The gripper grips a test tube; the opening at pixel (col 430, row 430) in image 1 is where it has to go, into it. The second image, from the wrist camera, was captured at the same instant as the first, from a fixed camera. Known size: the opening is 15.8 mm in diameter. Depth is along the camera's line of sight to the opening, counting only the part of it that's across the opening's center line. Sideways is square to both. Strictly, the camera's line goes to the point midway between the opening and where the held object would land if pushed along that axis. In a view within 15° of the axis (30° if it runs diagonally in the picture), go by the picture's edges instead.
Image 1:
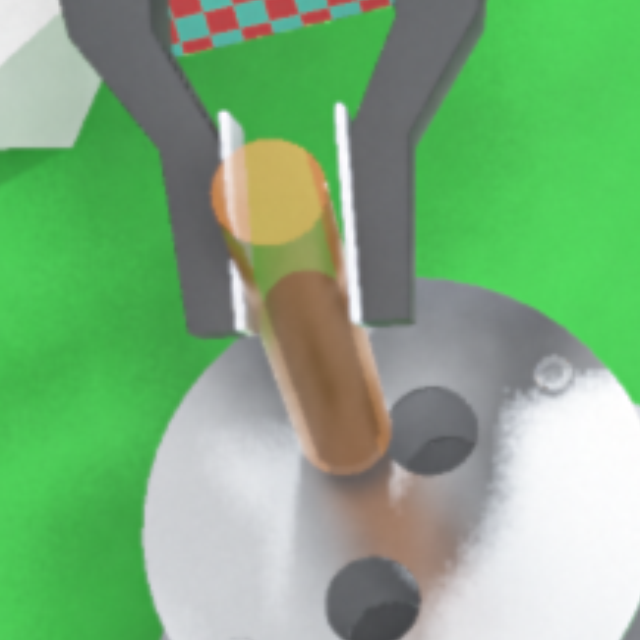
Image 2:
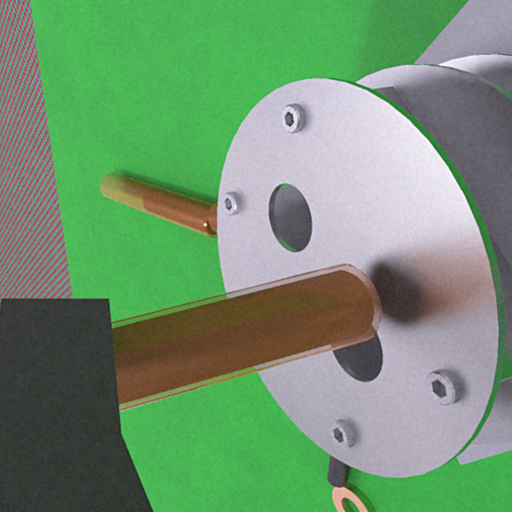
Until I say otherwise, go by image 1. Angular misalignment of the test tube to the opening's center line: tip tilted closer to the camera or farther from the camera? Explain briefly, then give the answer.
Tip at [345, 432]
50 mm back along its center line: [310, 322]
If it were straight, that would be at [294, 316]
The difference has a component of 11.6 px closer to the camera
At about 6.21 px/mm, that's 11.6 / 6.21 = 1.9 mm
Its tail end leans asin(1.9 / 50) = 2° that way, so its tip points farther from the camera
Answer: farther
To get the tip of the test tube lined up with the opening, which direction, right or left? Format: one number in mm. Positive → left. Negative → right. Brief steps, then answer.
Tip at [345, 432], opening at [430, 430]
Gap along the axis ≈ 4.4 mm
Pushed straight in, it lands at [349, 441]
Its miss has a component of 79.7 px left
Scale that way ≈ 6.08 px/mm
Offset = 79.7 / 6.08 = 13.1 mm
Answer: -13.1
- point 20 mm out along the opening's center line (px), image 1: [415, 387]
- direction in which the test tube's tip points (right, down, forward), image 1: [-0.02, 0.29, 0.96]
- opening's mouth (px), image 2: [354, 344]
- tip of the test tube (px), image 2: [356, 300]
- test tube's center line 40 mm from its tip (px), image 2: [166, 352]
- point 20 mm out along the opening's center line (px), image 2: [271, 367]
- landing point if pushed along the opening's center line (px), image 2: [374, 296]
